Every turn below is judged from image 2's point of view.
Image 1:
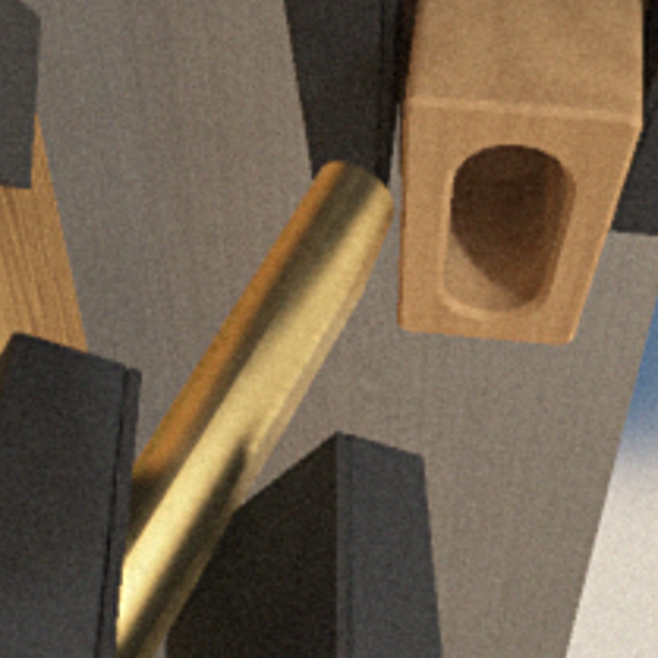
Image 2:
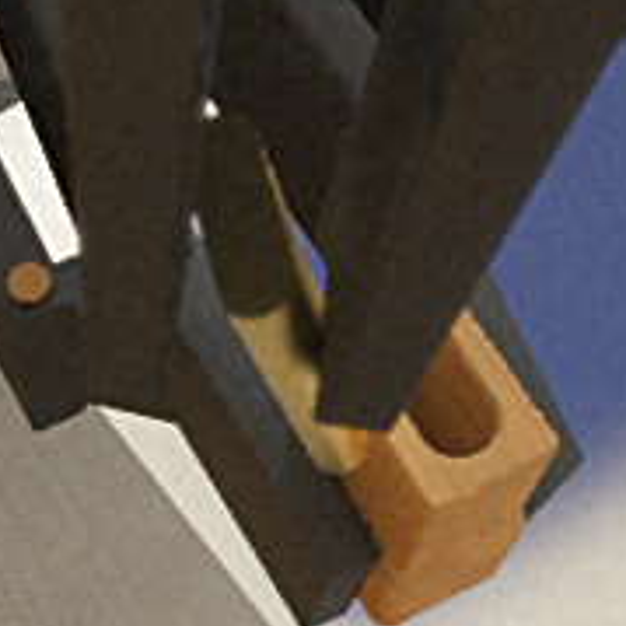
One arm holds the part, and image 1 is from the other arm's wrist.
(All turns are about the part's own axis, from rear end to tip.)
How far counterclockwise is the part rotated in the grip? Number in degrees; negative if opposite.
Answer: 23
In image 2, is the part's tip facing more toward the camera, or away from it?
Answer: away
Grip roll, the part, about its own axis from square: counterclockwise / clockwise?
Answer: counterclockwise
